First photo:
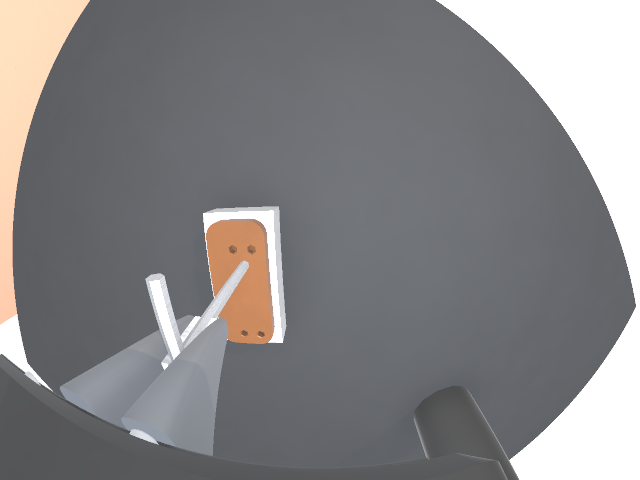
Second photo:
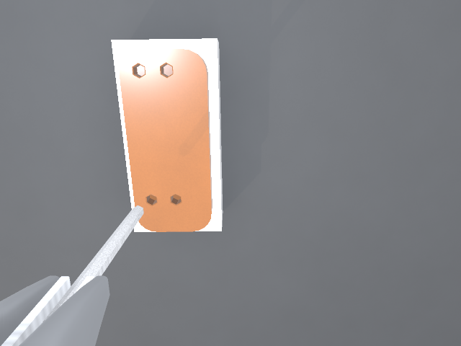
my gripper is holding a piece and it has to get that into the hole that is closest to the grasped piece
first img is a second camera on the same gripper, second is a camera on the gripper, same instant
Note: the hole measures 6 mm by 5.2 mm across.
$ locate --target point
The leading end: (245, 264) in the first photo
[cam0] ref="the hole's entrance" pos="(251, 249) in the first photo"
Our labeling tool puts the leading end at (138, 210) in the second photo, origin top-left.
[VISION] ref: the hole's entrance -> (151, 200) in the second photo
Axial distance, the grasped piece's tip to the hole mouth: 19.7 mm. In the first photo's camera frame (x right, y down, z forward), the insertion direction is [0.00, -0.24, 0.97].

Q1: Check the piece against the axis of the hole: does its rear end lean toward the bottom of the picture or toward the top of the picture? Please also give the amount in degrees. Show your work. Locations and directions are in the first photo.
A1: Leading end at (245, 264)
50 mm back along its center line: (214, 309)
If it were straight, that would be at (212, 304)
The difference has a component of 4.7 px toward the bottom of the picture
At about 2.19 px/mm, that's 4.7 / 2.19 = 2.1 mm
Its rear end leans asin(2.1 / 50) = 2° that way, so its leading end points toward the top of the picture
Answer: down, 2 deg

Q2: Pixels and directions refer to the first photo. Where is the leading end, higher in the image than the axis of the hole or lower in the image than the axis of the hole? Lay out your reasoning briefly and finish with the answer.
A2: Leading end at (245, 264), hole at (251, 249)
Gap along the axis ≈ 19.7 mm
Pushed straight in, it lands at (253, 254)
Its miss has a component of 4.8 px toward the bottom of the picture
Scale that way ≈ 1.49 px/mm
Offset = 4.8 / 1.49 = 3.2 mm
Answer: lower

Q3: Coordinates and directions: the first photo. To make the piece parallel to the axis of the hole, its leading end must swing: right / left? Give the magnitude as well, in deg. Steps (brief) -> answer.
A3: Leading end at (245, 264)
50 mm back along its center line: (214, 309)
If it were straight, that would be at (212, 304)
The difference has a component of 0.5 px right
At about 2.21 px/mm, that's 0.5 / 2.21 = 0.2 mm
Its rear end leans asin(0.2 / 50) = 0° that way
Answer: 0 deg

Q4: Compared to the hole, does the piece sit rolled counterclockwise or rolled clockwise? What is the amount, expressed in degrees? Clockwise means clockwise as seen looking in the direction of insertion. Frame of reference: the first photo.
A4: clockwise, 1 deg
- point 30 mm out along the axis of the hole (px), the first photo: (237, 265)
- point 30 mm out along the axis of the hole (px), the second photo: (135, 227)
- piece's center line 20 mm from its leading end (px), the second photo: (124, 229)
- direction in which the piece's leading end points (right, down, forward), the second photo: [0.00, -0.27, 0.96]
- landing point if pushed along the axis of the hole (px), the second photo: (149, 194)

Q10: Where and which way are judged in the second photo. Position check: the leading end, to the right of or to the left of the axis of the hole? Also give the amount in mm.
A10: left, 1.1 mm

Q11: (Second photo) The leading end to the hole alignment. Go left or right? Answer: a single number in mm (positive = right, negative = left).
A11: +1.1

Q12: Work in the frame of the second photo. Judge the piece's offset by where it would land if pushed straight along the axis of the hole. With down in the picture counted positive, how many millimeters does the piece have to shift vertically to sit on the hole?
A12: 3.2 mm

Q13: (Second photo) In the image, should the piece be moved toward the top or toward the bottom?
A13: Bottom
